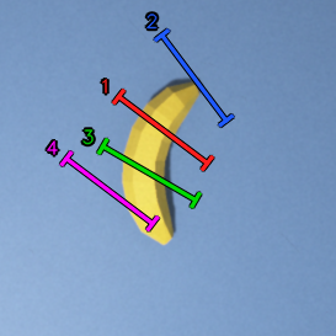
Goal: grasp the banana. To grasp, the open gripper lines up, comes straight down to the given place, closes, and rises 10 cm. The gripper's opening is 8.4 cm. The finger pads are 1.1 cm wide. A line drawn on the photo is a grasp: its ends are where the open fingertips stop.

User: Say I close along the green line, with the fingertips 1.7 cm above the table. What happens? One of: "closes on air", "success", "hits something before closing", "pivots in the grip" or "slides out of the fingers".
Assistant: slides out of the fingers
